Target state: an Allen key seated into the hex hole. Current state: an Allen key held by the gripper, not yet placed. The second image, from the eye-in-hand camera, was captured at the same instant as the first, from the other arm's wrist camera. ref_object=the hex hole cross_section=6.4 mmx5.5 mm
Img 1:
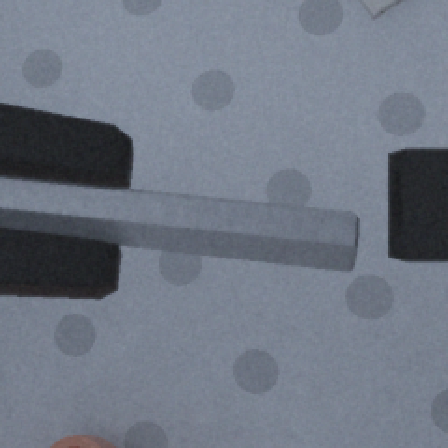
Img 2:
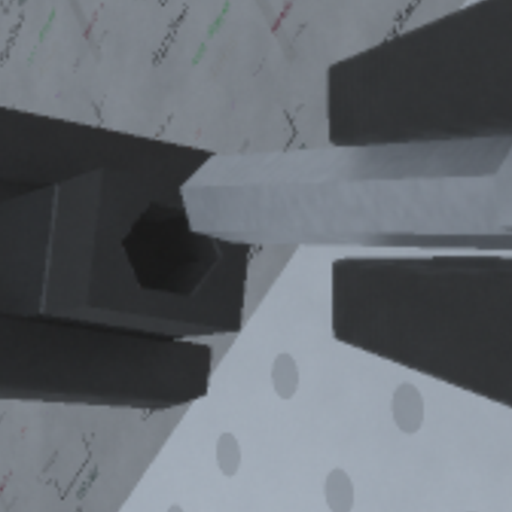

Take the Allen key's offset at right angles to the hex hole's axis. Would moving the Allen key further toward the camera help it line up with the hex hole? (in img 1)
Yes
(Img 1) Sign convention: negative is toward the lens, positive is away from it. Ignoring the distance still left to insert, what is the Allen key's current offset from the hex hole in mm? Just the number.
1.5
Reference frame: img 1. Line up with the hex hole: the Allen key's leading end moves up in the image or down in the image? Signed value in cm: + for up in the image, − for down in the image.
0.31
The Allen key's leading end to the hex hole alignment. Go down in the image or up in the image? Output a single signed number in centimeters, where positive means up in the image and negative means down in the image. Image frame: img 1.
0.31
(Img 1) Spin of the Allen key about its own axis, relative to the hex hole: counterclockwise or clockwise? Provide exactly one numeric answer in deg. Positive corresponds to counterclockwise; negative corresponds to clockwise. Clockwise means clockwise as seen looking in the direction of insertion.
-6.2
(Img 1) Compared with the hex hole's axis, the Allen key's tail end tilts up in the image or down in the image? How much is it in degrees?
6.1 degrees up
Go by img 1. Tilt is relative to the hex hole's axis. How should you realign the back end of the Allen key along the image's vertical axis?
Tilt it down
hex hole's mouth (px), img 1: (397, 205)
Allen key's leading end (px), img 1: (355, 241)
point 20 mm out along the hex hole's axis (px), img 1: (157, 205)
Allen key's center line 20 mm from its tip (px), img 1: (122, 216)
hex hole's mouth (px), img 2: (171, 249)
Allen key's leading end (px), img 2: (221, 199)
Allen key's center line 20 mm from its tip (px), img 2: (375, 195)
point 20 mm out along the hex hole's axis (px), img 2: (319, 216)
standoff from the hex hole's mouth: 0.32 cm
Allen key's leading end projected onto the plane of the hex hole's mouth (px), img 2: (199, 205)
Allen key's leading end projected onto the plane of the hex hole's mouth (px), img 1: (394, 242)
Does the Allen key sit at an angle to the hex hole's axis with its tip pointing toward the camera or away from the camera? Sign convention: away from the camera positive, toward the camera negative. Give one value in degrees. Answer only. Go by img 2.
2.5
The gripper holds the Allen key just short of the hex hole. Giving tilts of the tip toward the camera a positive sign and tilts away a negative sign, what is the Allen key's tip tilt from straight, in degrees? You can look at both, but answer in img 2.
-2.5°
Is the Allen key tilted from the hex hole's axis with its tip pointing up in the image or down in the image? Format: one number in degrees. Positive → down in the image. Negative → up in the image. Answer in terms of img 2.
-5.6
